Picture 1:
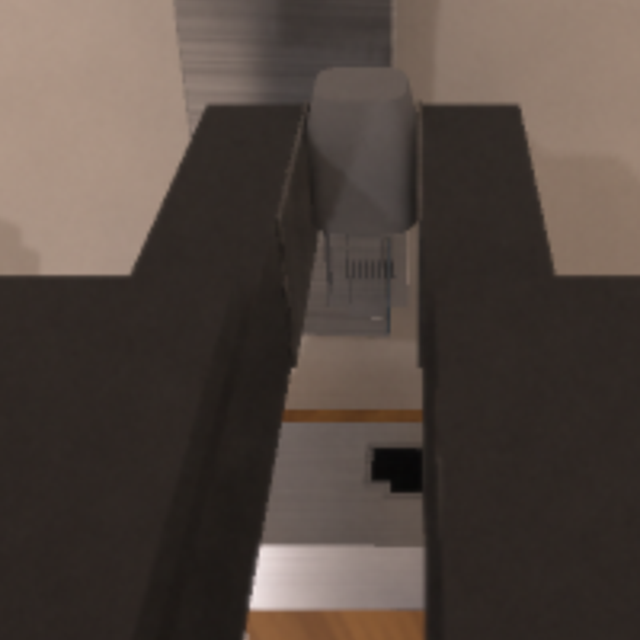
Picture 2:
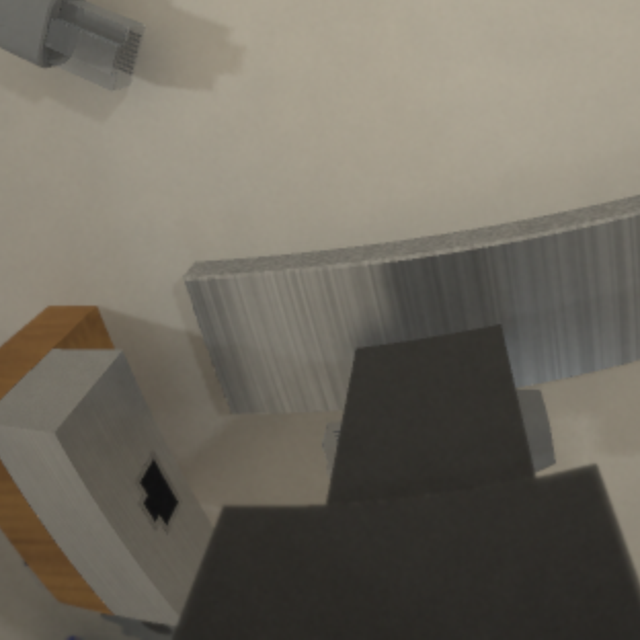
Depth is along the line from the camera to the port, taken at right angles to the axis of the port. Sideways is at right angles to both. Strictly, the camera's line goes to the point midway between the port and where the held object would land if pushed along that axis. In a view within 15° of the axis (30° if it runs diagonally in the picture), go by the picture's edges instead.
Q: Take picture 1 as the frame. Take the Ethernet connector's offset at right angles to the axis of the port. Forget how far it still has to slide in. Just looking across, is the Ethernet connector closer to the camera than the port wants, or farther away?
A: farther away
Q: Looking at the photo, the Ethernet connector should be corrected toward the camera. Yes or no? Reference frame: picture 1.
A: Yes
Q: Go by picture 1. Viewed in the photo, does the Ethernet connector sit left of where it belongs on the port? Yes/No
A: Yes
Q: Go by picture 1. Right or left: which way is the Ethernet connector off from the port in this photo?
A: It's off to the left.
